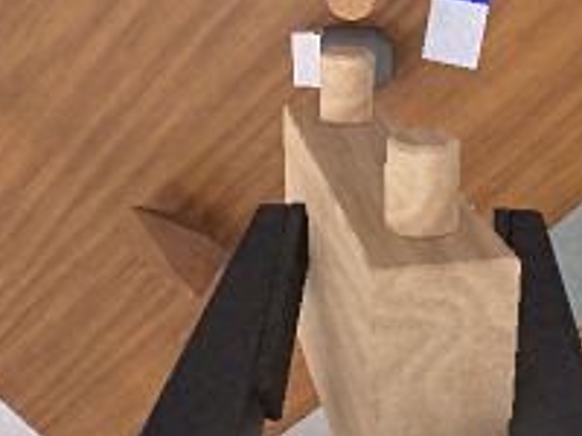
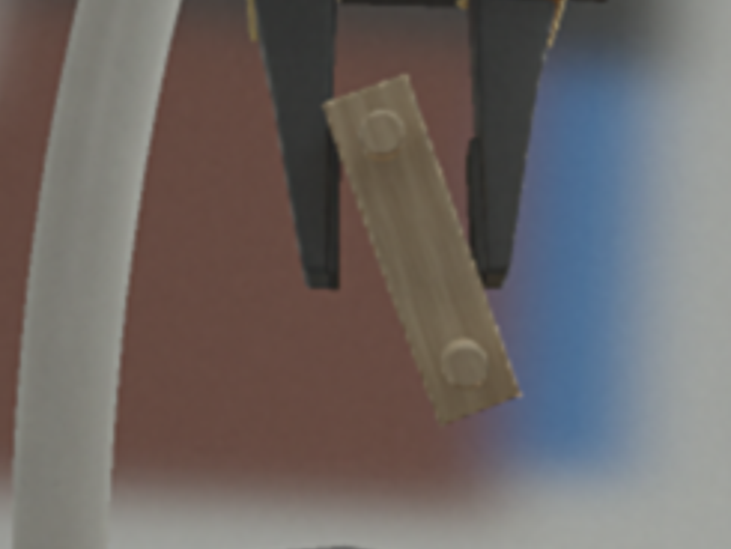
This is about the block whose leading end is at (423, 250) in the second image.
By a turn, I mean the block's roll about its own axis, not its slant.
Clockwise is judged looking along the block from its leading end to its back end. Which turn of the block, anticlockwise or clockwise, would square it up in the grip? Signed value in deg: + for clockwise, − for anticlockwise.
21
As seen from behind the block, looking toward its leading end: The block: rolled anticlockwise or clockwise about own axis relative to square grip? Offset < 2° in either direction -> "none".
clockwise
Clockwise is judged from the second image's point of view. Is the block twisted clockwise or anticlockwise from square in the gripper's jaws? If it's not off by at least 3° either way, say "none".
anticlockwise
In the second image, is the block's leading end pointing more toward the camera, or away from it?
toward
